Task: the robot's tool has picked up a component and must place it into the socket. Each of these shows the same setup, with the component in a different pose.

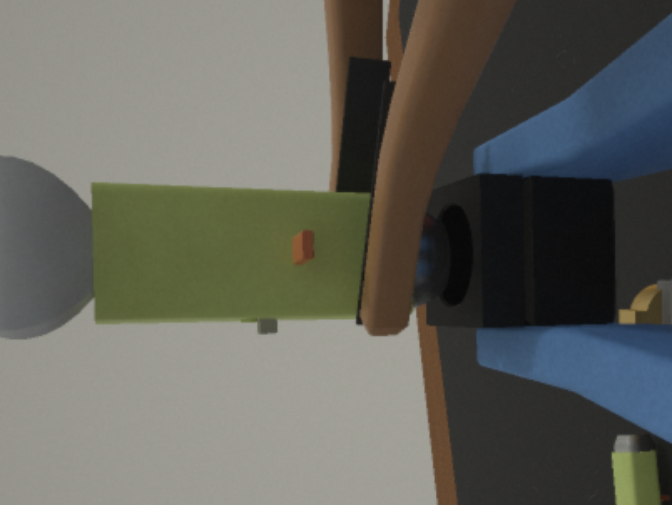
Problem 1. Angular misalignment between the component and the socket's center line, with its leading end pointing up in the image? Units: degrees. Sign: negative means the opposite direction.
0
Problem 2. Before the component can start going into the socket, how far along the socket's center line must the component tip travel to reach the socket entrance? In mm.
1.5 mm

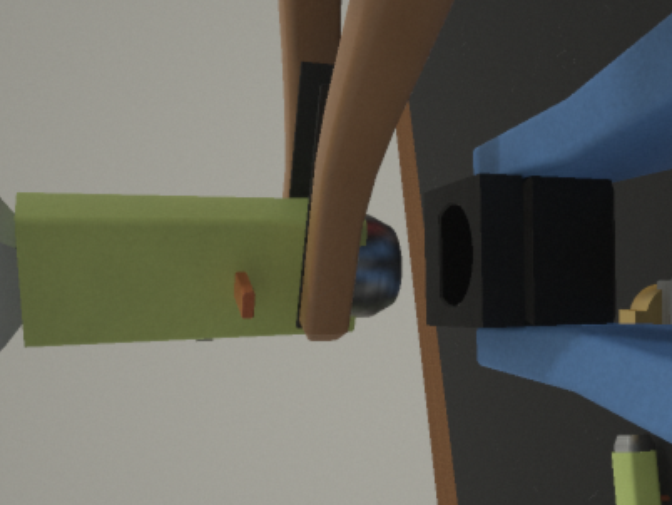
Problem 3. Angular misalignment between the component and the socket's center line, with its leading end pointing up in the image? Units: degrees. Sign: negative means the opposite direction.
1
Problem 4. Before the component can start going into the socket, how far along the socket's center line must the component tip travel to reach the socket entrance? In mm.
10.1 mm

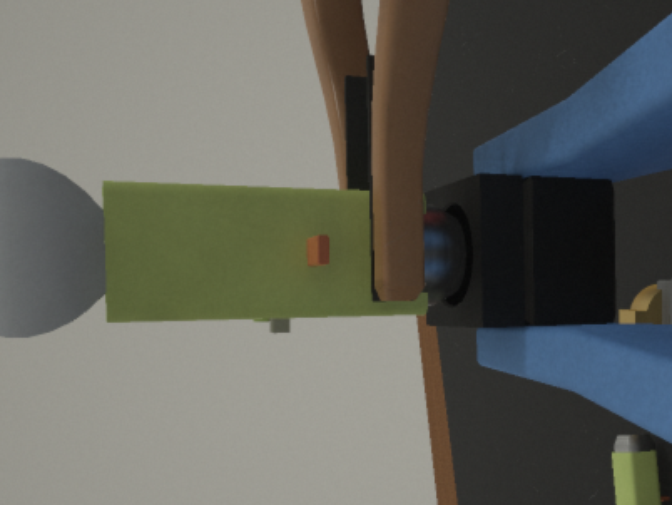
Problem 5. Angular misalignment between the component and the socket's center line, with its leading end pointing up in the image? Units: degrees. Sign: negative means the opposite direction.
0
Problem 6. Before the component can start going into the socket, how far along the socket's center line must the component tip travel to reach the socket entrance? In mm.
0.2 mm

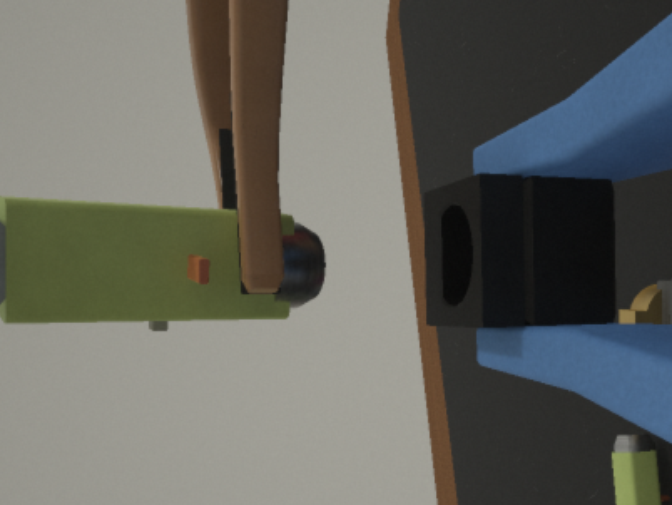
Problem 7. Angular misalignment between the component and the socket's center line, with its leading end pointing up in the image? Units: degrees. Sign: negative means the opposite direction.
-1
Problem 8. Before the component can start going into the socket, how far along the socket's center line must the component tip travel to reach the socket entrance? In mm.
14.9 mm

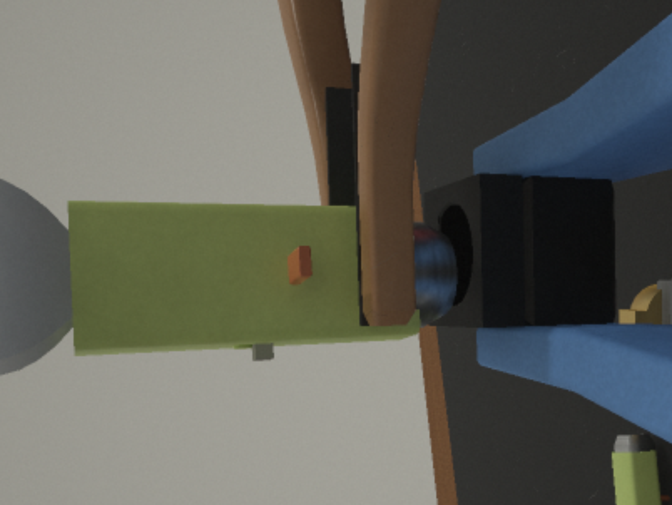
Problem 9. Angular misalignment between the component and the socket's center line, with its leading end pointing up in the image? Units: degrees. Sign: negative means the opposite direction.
1
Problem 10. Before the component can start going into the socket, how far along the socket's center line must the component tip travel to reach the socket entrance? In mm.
4.1 mm

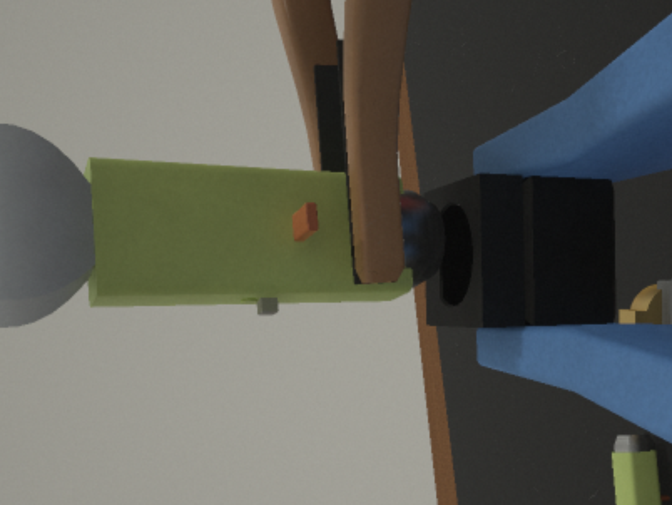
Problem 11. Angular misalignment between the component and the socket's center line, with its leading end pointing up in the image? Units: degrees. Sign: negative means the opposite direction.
0
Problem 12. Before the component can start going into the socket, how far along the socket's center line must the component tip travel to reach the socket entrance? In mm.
2.2 mm

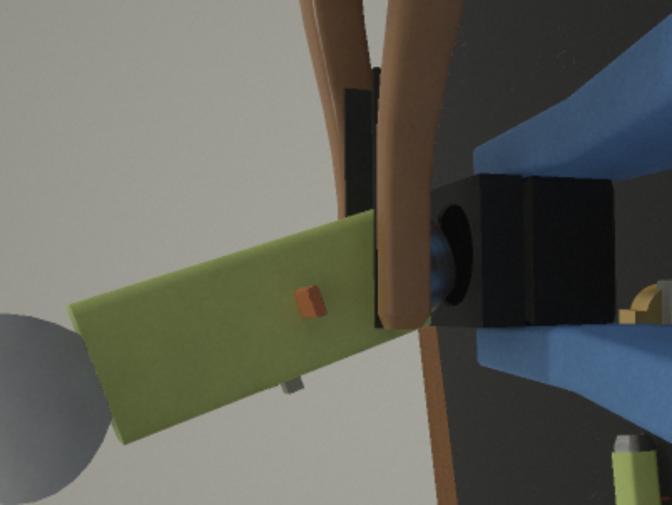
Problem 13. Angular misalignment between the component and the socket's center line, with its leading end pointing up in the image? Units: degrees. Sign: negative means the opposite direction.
18
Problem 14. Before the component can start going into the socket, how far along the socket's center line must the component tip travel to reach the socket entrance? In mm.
4.4 mm

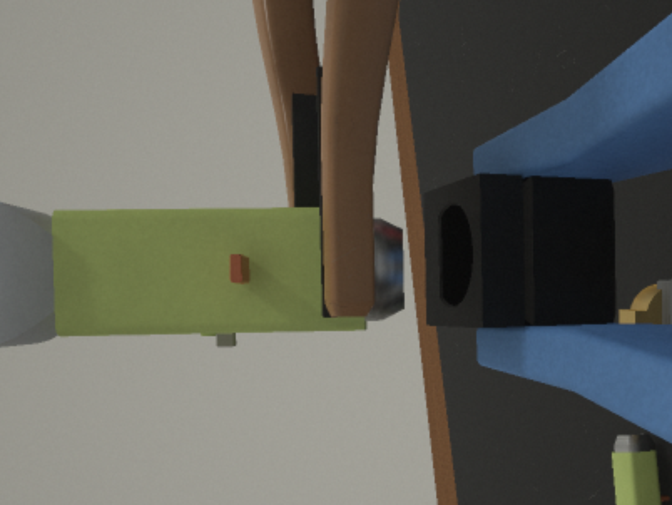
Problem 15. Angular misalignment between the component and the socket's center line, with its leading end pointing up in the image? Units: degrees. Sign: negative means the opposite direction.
1
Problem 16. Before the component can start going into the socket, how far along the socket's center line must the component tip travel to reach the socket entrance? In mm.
7.9 mm
